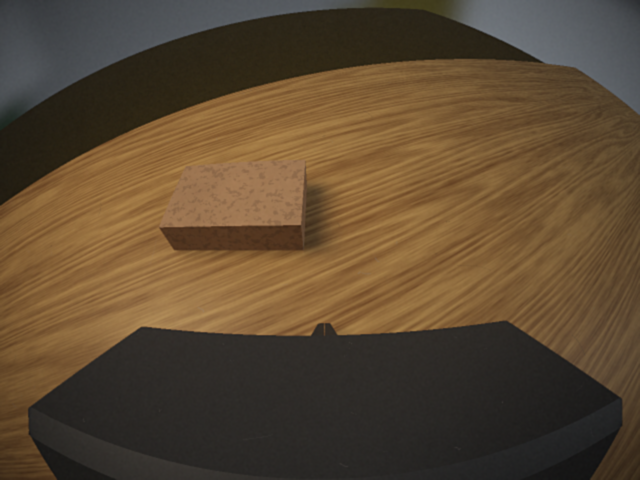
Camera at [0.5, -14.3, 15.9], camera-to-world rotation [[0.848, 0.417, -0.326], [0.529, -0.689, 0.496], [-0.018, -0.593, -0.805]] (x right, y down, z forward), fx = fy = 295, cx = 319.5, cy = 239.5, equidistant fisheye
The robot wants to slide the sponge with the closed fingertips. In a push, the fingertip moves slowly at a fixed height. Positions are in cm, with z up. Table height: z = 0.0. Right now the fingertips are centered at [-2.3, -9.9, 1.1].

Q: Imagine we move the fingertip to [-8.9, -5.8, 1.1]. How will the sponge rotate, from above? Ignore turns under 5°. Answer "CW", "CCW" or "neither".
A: CCW
